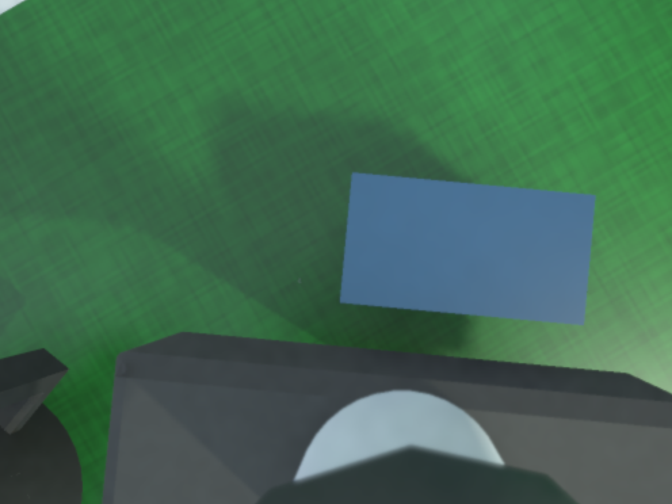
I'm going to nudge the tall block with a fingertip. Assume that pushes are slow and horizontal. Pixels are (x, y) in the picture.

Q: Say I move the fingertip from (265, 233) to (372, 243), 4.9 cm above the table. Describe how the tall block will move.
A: It slides along with almost no turn.

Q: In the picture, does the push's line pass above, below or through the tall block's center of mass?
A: Through it

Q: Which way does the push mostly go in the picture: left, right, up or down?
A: right
